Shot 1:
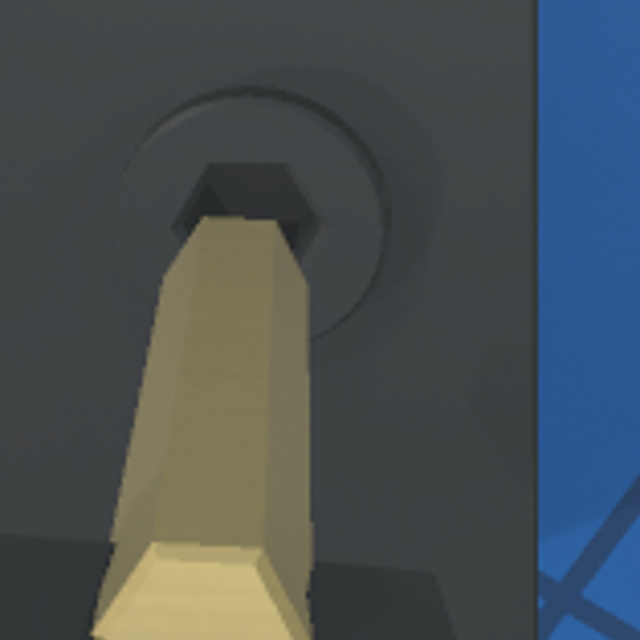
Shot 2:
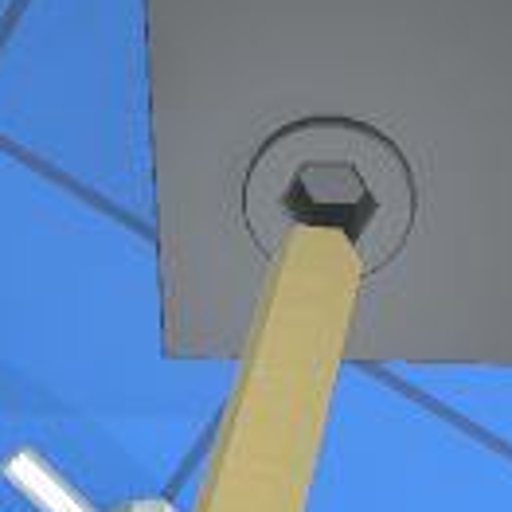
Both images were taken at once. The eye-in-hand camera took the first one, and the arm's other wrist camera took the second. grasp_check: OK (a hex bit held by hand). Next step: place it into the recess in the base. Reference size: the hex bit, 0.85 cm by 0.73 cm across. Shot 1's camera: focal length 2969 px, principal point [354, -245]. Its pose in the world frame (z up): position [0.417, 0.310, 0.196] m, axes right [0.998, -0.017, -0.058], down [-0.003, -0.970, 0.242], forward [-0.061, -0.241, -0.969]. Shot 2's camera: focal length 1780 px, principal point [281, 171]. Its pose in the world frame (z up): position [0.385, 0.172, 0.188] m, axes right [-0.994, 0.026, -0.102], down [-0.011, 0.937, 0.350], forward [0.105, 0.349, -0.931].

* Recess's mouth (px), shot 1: [251, 228]
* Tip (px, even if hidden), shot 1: [235, 278]
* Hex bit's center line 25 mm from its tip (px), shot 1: [225, 389]
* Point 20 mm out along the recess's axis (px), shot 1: [218, 370]
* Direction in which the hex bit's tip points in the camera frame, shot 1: [-0.02, -0.05, 1.00]
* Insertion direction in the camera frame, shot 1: [0.06, -0.24, 0.97]
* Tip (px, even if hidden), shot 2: [318, 256]
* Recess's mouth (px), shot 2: [327, 204]
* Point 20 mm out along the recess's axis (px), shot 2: [310, 287]
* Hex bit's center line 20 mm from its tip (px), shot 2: [281, 389]
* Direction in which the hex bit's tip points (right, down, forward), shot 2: [0.17, -0.52, 0.83]
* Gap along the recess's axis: 10.3 mm
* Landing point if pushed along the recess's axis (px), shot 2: [327, 215]
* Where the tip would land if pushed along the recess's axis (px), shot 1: [251, 210]
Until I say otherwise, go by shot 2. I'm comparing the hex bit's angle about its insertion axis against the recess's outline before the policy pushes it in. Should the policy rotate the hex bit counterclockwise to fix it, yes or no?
Yes.
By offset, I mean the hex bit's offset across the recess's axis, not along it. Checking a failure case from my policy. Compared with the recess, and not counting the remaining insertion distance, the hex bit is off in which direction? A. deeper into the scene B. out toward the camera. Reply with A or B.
A
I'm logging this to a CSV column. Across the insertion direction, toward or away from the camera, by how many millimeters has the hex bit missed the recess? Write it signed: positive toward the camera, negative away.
-1.2
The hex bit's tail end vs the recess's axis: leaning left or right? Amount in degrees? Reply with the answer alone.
2 degrees left
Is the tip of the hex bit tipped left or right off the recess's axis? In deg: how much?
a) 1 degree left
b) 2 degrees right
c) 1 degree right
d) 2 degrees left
b
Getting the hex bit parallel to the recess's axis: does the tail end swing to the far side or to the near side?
Near side
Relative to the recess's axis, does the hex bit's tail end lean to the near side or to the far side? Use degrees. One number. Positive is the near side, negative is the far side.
-12
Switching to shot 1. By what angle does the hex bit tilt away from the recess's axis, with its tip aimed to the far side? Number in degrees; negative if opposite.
12
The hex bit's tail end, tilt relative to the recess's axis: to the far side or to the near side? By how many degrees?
12 degrees to the near side
